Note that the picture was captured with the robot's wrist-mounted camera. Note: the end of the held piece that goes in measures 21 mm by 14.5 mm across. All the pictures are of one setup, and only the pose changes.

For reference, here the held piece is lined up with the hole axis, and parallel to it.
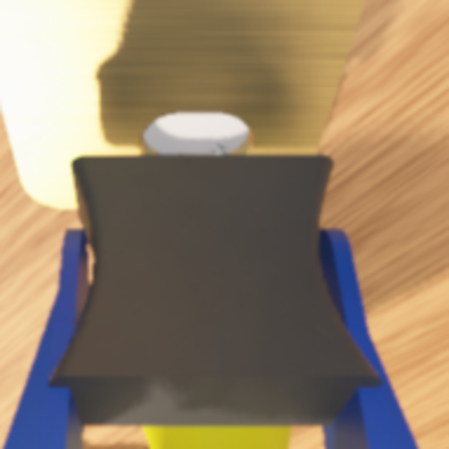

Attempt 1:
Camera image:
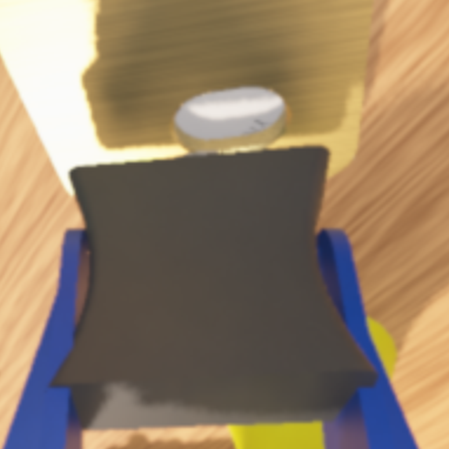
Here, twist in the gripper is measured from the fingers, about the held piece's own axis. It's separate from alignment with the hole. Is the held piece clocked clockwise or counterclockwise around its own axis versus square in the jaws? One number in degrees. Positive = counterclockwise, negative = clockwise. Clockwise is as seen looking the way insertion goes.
7

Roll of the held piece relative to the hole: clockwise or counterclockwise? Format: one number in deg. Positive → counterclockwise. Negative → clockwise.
-4

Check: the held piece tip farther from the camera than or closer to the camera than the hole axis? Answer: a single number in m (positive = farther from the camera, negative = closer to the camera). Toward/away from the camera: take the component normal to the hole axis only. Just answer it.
0.0048

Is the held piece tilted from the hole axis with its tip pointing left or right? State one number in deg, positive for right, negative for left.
0

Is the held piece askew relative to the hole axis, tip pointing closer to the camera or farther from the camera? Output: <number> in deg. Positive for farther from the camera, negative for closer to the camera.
0
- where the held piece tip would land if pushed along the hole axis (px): (195, 144)

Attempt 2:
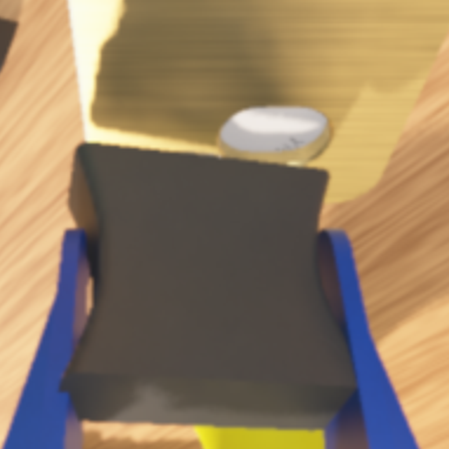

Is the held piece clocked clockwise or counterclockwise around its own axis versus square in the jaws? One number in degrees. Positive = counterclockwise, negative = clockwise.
-11

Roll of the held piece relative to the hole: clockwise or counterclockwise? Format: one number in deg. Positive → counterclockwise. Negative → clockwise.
-11

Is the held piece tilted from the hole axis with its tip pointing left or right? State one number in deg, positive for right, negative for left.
-1

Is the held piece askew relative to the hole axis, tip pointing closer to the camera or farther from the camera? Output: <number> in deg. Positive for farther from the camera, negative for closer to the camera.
-1
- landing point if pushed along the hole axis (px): (192, 143)

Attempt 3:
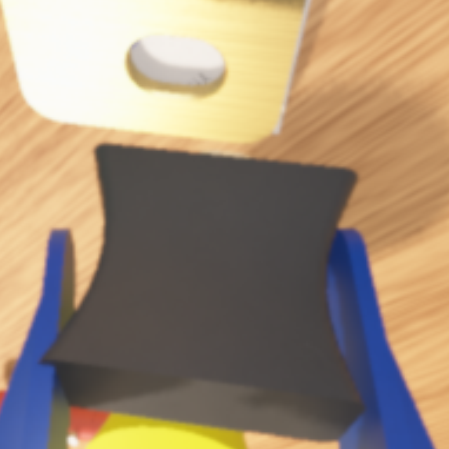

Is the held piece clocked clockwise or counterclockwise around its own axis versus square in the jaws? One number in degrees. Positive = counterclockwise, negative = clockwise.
1

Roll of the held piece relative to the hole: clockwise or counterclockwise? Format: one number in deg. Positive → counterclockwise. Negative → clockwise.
0

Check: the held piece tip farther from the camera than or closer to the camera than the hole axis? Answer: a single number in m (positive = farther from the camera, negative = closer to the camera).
-0.0013

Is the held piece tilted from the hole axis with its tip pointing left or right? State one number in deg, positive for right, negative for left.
-1

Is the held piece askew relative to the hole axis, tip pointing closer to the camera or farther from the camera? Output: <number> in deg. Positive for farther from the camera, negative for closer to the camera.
-2
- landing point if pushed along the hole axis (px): (236, 75)

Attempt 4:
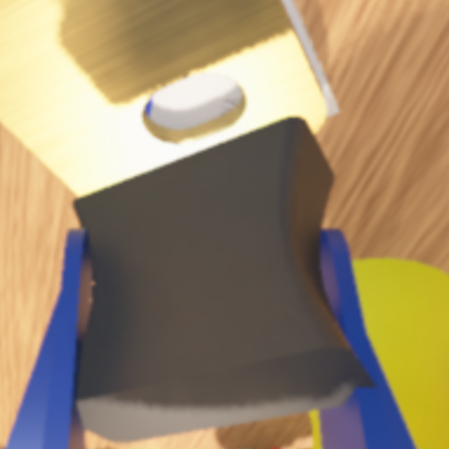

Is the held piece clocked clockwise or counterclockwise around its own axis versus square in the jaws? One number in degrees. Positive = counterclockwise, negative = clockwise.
30

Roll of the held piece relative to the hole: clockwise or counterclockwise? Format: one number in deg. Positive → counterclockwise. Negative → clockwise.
0

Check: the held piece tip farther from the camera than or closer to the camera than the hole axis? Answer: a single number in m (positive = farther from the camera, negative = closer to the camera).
-0.0002

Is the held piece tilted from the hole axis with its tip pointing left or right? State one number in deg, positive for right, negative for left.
0

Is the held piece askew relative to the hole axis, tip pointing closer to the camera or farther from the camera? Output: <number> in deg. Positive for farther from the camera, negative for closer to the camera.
0
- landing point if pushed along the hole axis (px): (195, 110)

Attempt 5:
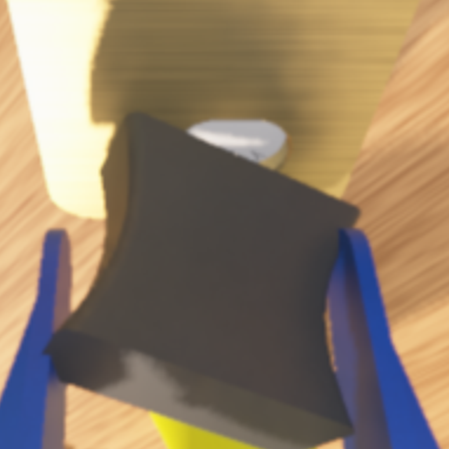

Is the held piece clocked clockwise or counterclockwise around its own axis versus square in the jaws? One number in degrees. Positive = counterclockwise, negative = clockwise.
-21

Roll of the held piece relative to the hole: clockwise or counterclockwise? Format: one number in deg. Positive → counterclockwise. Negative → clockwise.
-21

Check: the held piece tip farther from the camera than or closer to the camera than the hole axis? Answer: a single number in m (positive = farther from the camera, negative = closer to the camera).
0.0022

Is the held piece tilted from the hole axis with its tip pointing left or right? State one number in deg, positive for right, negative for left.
12
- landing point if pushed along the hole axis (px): (230, 160)

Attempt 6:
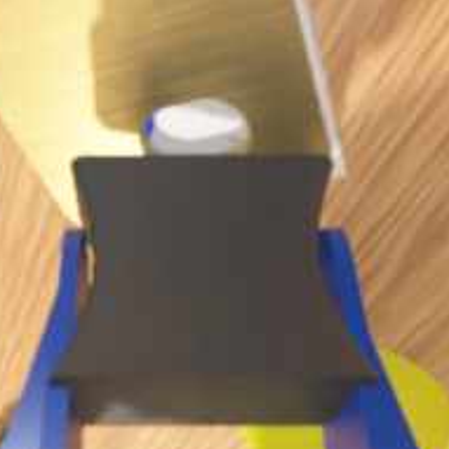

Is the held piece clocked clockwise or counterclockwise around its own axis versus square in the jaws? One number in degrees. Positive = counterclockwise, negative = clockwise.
0

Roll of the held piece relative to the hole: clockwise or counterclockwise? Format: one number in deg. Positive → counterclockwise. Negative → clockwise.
-24

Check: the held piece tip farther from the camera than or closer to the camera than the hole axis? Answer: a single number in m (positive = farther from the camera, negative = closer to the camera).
0.0021

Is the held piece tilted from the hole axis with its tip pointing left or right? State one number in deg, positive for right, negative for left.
-11

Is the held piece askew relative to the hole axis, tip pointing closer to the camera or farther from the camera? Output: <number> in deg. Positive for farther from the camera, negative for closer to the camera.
-6
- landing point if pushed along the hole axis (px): (201, 148)

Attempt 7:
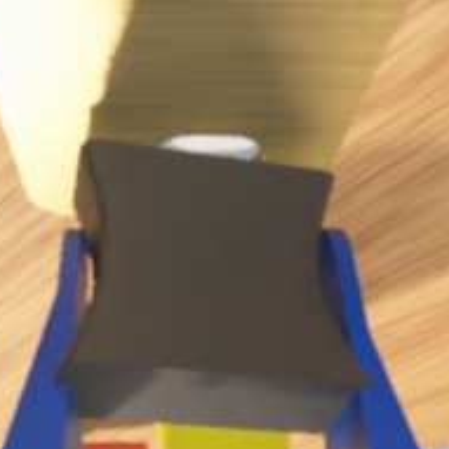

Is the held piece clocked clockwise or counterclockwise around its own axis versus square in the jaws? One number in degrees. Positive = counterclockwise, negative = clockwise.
-11

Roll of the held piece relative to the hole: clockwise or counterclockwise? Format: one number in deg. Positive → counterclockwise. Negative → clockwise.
-11

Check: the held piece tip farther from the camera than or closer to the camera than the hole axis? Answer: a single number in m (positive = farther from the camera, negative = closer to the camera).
0.0006

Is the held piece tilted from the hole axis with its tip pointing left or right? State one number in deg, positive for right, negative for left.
-1

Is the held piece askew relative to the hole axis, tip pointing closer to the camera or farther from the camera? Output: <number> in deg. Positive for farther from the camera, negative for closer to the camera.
9
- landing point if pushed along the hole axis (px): (198, 165)
